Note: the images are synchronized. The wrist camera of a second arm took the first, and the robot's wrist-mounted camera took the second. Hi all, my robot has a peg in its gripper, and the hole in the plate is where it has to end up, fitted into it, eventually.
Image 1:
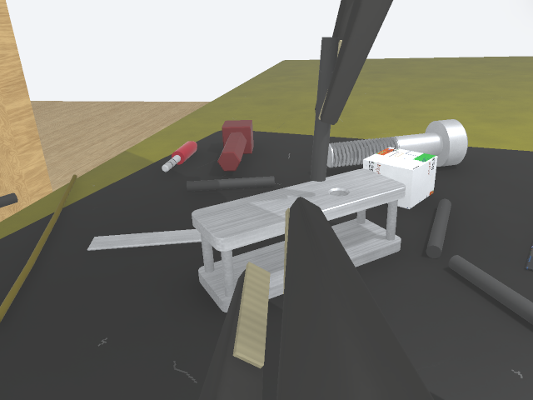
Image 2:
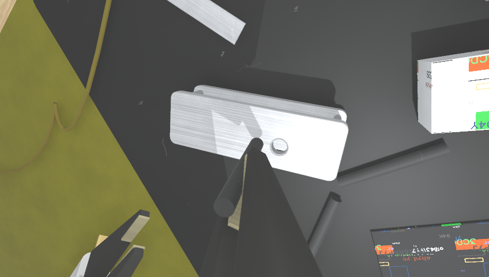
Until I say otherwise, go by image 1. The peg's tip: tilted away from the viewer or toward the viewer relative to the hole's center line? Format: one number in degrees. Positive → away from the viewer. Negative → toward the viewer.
-3
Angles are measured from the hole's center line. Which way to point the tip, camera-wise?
Away from the camera.
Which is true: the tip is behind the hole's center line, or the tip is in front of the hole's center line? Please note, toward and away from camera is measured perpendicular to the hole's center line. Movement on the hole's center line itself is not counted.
In front
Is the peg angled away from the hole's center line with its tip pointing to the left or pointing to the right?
Left
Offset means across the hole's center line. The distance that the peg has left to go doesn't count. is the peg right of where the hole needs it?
no
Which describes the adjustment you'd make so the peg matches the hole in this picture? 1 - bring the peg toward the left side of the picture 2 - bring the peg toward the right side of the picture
2
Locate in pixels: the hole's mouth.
[338, 192]
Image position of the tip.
[317, 179]
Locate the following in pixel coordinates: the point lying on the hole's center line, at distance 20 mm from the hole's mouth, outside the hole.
[339, 155]
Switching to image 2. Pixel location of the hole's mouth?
[278, 147]
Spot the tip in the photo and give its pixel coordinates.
[256, 143]
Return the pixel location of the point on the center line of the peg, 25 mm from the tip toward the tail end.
[248, 160]
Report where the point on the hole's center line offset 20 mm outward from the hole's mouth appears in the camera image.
[271, 159]
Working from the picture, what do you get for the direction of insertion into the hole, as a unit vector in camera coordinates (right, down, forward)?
[0.32, -0.29, 0.90]
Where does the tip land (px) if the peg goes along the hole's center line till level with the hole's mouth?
[260, 139]
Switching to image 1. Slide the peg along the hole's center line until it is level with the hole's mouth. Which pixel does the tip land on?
[317, 195]
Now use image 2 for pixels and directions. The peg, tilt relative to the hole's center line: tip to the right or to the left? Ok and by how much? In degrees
5° left
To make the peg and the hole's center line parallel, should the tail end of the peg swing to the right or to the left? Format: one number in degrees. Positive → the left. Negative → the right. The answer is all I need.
5
